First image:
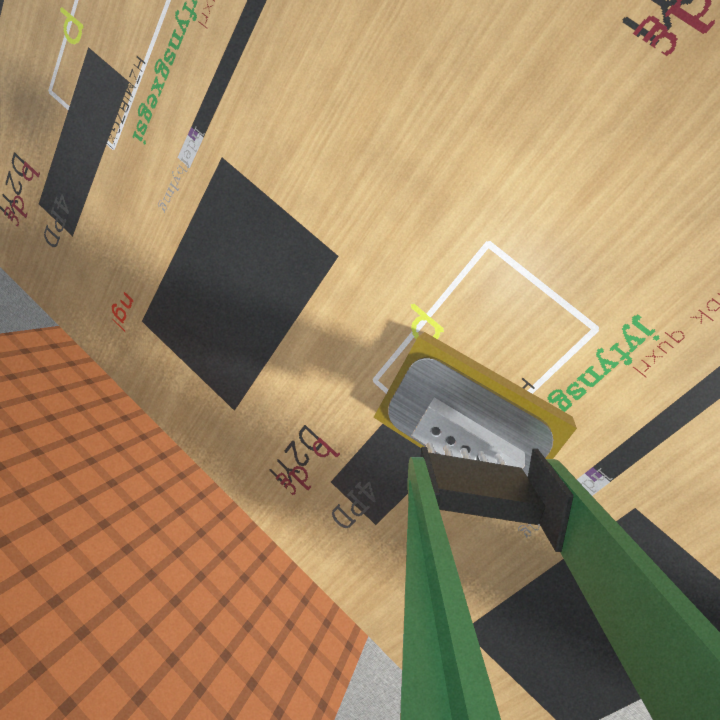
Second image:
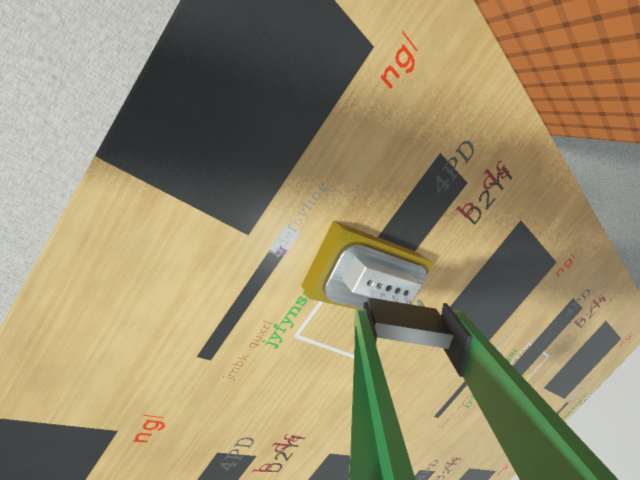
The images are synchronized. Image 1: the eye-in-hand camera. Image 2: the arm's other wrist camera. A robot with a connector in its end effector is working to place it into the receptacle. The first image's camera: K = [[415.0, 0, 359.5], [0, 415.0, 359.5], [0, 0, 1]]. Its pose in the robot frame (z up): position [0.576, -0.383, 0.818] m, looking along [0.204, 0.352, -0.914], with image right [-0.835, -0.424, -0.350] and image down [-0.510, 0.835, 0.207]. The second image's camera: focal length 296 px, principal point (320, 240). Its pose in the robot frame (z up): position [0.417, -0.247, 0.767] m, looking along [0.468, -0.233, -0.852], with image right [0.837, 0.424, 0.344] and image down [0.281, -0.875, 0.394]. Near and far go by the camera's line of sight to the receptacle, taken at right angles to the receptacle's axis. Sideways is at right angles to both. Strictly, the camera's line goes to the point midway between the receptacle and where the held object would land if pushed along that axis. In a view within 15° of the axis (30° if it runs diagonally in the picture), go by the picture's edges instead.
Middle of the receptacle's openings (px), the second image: (389, 288)
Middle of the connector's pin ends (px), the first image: (463, 450)
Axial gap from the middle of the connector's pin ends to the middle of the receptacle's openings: 6.5 mm
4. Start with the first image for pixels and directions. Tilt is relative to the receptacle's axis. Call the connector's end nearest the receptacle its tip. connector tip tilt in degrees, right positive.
-21
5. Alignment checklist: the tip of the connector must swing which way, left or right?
right
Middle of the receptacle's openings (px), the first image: (465, 450)
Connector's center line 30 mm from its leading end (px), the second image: (407, 325)
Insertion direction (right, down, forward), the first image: [0.35, -0.21, 0.91]
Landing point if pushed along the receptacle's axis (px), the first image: (465, 445)
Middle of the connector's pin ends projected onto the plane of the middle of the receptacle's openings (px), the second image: (388, 291)
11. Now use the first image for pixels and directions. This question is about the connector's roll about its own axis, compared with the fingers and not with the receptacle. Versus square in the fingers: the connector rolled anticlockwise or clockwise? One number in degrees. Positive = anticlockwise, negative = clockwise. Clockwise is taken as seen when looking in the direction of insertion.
-10
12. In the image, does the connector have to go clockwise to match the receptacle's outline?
Yes.
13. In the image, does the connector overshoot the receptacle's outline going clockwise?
No.
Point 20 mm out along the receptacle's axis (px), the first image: (459, 469)
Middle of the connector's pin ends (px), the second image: (394, 297)
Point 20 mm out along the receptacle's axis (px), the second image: (407, 306)
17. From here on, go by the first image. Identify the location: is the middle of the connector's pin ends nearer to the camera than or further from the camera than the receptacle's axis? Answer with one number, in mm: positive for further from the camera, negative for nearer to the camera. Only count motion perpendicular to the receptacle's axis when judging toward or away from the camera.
-2.4
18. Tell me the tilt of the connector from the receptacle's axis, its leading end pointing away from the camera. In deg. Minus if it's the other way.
-2
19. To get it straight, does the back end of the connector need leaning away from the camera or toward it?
Toward the camera
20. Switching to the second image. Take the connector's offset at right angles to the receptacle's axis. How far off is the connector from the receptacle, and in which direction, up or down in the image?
1.5 mm down
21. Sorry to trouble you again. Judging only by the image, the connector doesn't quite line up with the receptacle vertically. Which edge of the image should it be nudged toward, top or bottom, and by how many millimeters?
Top, 1.5 mm
